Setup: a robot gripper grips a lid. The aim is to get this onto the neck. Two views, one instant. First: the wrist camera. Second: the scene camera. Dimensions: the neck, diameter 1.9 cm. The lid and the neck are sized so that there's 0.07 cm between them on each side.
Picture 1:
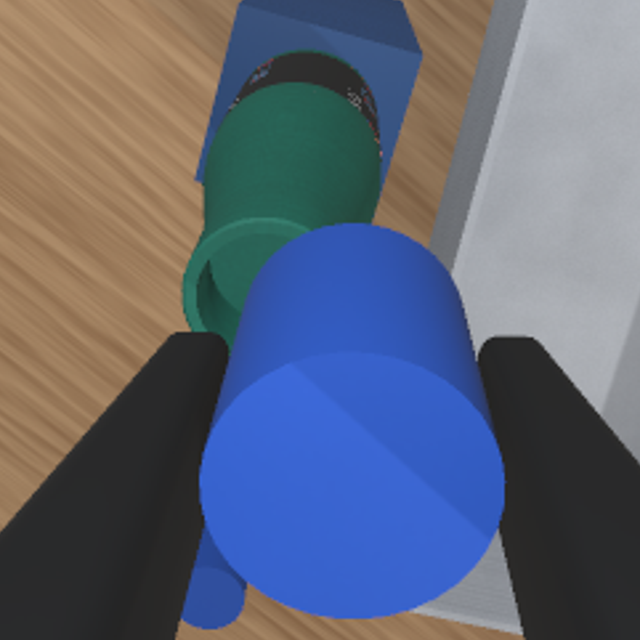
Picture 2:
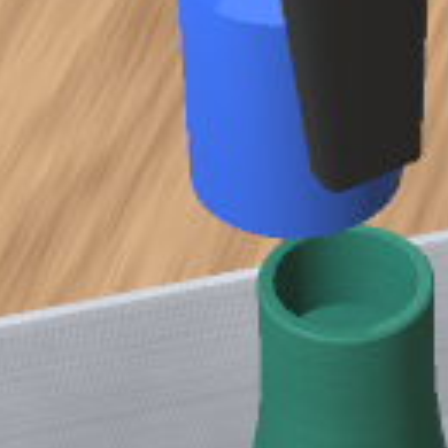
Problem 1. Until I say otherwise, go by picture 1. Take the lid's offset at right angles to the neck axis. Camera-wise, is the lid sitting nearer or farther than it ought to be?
nearer
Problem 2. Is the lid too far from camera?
No
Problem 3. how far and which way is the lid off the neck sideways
10 mm right
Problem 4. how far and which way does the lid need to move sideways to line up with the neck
10 mm left
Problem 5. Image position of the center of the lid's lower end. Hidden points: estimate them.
[353, 327]
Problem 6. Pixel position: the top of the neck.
[265, 299]
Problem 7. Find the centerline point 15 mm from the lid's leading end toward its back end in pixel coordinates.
[352, 402]
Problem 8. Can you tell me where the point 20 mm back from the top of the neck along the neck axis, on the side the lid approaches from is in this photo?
[245, 389]
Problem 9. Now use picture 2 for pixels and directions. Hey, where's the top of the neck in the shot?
[345, 279]
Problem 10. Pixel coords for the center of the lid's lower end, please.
[296, 171]
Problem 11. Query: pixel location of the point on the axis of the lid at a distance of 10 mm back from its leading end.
[293, 97]
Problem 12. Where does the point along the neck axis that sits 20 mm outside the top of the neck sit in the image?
[342, 133]
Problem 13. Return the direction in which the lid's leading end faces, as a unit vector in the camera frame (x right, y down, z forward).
[0.04, 0.80, 0.59]
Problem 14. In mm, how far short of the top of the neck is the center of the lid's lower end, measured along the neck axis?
8 mm
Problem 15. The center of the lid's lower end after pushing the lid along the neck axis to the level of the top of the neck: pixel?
[298, 228]
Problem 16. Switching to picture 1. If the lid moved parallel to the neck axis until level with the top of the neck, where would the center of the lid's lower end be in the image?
[354, 295]
